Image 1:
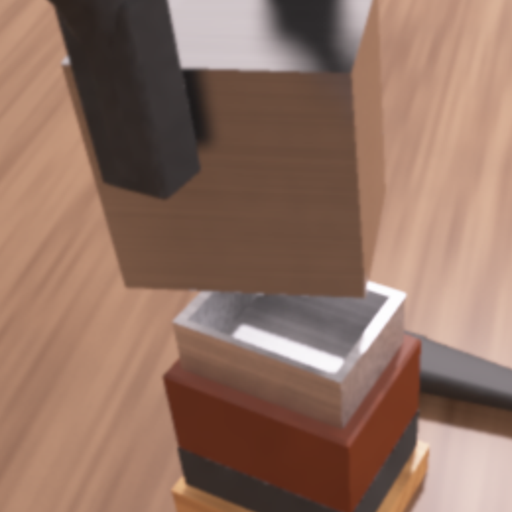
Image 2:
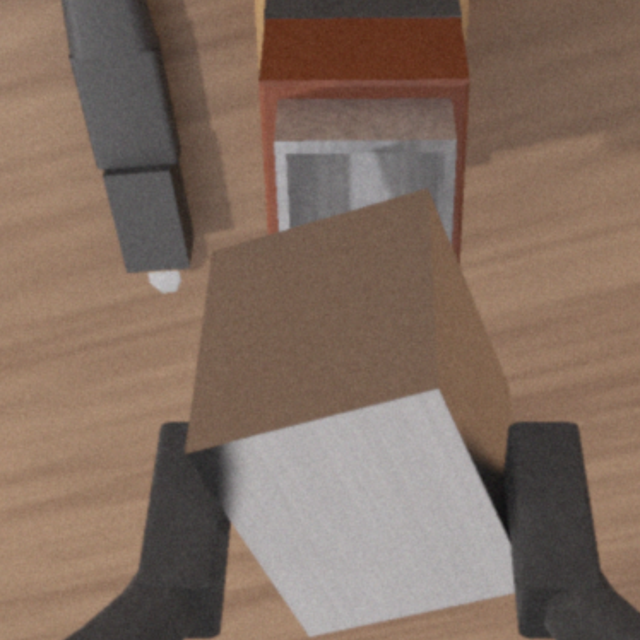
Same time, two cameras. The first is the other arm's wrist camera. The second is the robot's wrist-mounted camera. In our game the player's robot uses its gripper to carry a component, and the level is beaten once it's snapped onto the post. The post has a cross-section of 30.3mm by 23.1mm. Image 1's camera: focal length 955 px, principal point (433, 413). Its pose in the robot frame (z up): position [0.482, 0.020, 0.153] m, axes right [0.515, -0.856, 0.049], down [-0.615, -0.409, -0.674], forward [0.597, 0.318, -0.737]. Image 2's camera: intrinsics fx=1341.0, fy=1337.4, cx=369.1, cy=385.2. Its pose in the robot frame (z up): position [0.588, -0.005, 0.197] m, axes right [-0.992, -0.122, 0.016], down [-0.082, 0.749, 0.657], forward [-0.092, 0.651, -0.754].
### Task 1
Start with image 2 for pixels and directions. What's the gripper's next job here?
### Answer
Swing the component's rear end 3° toward the viewer, pivoting on its leading end. Twist it 20° clockwise, as seen from its rear end. Shift the component 4 mm toward the viewer. Then guide it straight on.
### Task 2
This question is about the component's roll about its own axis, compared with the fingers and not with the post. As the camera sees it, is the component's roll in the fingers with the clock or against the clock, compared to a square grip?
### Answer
against the clock
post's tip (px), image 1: (291, 307)
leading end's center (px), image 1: (263, 238)
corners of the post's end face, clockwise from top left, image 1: (248, 242), (405, 294), (340, 382), (172, 321)
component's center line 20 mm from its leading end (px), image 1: (245, 119)
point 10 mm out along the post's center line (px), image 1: (287, 259)
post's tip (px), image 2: (365, 239)
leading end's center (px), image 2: (367, 320)
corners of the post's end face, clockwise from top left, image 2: (274, 141), (456, 139), (447, 326), (284, 328)
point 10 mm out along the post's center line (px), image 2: (366, 283)
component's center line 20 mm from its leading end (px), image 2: (367, 433)
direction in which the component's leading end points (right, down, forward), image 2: [0.00, -0.70, 0.71]
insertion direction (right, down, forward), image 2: [-0.02, -0.66, 0.75]
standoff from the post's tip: 13 mm
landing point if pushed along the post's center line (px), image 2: (366, 263)
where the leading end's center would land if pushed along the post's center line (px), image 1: (269, 300)
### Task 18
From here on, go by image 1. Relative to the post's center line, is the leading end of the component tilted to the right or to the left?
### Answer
right
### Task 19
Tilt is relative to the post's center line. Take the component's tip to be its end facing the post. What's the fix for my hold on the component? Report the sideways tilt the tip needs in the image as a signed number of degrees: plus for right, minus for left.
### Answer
-2°
